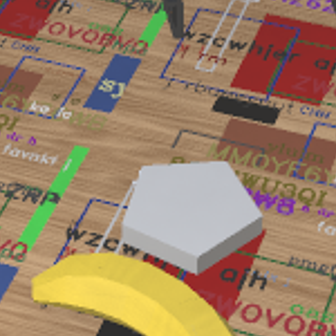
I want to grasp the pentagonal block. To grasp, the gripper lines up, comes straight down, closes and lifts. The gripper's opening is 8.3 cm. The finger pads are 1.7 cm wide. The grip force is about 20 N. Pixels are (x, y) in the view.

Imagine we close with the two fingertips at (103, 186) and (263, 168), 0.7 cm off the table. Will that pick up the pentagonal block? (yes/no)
yes
